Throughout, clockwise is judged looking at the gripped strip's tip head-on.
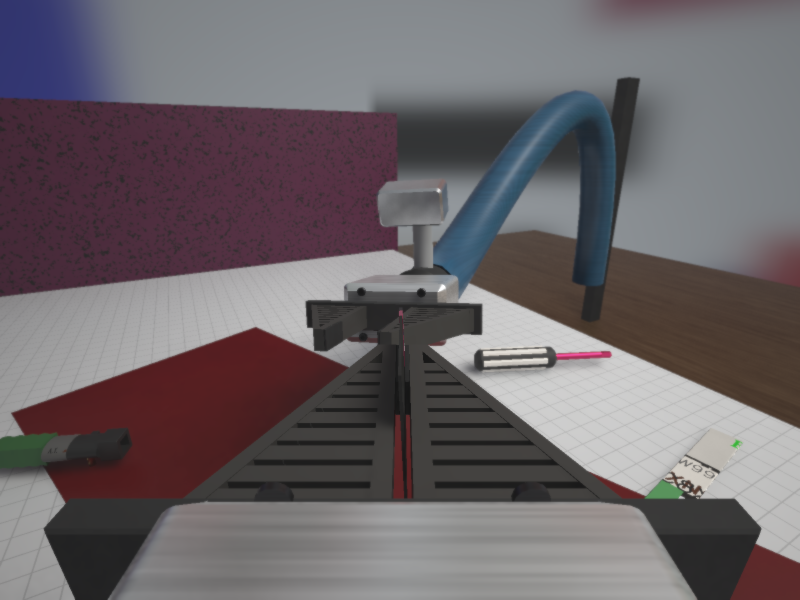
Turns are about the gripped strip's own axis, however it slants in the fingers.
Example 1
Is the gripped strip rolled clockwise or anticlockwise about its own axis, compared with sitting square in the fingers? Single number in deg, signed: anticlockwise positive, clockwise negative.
-2.5
